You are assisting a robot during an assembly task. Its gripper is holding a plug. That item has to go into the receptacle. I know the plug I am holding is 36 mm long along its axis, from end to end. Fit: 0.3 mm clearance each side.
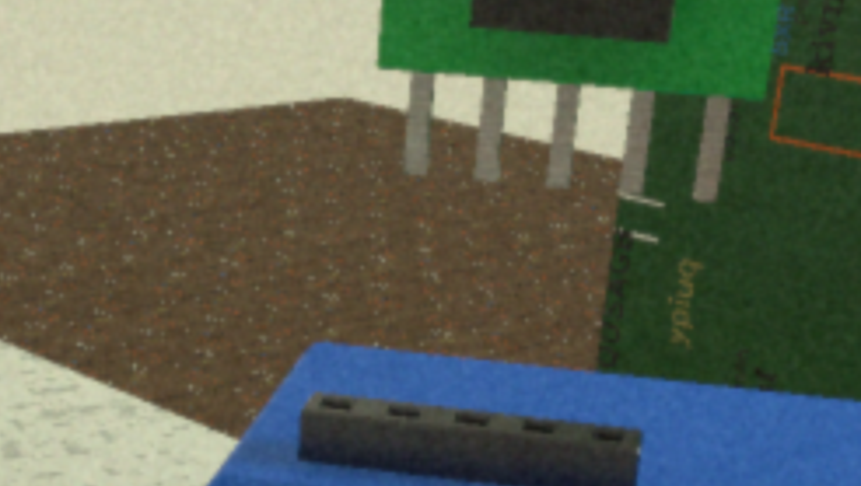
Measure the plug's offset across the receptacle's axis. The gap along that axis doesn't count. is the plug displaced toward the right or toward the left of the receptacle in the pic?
toward the right
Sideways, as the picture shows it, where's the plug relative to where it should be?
Too far right
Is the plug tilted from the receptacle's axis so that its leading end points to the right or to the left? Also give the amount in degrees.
0°
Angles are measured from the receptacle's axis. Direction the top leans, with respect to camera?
Away from the camera.
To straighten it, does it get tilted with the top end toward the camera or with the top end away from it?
Top toward
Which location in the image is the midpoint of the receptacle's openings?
(471, 419)
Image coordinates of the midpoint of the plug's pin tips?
(557, 185)
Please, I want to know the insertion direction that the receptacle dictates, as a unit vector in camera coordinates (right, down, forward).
[-0.05, 0.89, 0.45]
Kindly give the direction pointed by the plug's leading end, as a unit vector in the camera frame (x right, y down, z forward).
[-0.06, 0.91, 0.42]
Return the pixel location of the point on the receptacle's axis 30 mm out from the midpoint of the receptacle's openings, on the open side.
(497, 158)
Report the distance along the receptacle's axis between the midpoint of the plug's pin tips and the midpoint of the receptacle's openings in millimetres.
27.2 mm
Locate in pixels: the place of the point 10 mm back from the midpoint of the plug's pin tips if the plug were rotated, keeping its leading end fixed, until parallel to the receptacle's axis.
(568, 92)
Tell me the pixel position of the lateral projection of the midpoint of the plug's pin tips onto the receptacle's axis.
(495, 184)
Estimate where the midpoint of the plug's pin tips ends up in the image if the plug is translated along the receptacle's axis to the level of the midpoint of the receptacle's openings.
(531, 418)
